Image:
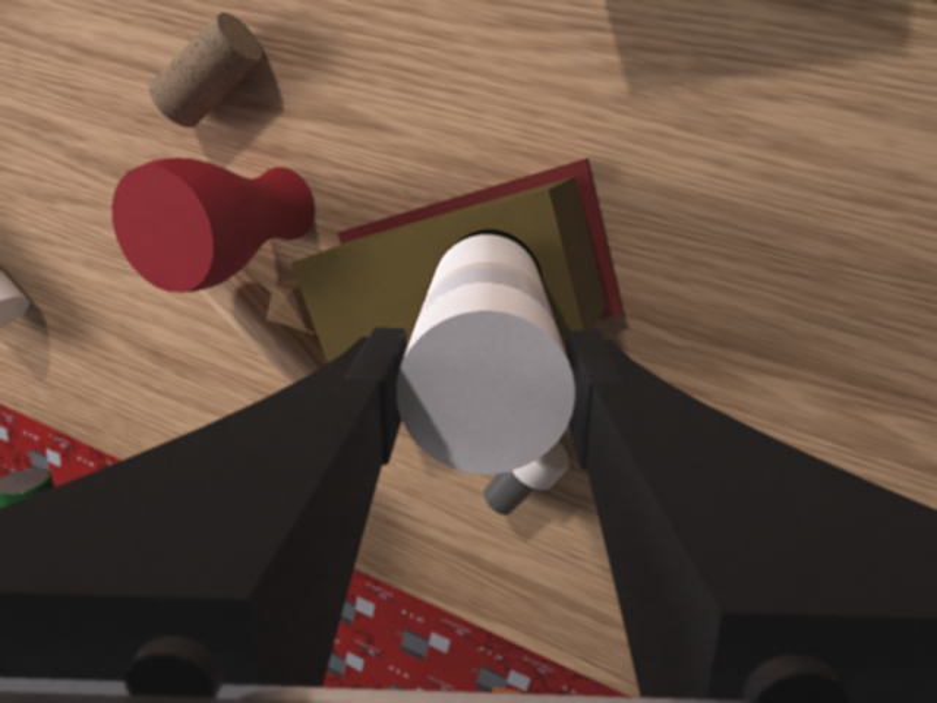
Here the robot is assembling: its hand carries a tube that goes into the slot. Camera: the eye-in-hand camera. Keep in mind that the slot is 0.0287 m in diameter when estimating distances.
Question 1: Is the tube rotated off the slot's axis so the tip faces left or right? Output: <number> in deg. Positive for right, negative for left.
-18
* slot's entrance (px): [491, 282]
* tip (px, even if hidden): [486, 287]
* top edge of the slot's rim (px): [492, 229]
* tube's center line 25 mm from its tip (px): [486, 313]
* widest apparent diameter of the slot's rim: 105 px
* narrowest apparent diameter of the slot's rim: 97 px
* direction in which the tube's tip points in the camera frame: [0.03, -0.34, 0.94]
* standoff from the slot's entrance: 5.1 mm
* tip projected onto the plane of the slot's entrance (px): [492, 282]
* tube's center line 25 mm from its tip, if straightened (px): [452, 314]
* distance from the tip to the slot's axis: 0.3 mm
